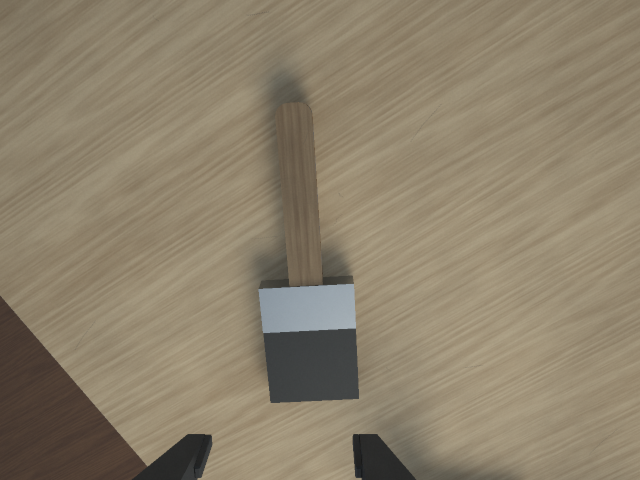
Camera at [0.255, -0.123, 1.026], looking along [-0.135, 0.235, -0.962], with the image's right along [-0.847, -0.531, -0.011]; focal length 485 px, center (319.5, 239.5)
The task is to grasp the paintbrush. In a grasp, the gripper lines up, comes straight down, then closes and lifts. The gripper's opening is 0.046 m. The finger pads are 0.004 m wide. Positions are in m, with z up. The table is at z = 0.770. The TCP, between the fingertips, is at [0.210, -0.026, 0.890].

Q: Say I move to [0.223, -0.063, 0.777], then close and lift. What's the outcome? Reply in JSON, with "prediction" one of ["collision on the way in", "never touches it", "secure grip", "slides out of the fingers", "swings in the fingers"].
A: {"prediction": "secure grip"}

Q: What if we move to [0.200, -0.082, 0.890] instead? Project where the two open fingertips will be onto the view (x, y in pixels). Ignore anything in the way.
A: [328, 322] and [480, 321]

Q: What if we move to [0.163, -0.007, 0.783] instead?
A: [312, 374] and [394, 374]

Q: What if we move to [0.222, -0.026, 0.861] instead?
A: [203, 373] and [323, 373]

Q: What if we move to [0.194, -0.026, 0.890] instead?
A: [255, 462] and [394, 462]

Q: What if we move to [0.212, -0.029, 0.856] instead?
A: [232, 373] and [348, 373]

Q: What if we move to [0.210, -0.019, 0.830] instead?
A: [234, 361] and [336, 361]

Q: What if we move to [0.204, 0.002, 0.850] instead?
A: [215, 431] and [324, 431]
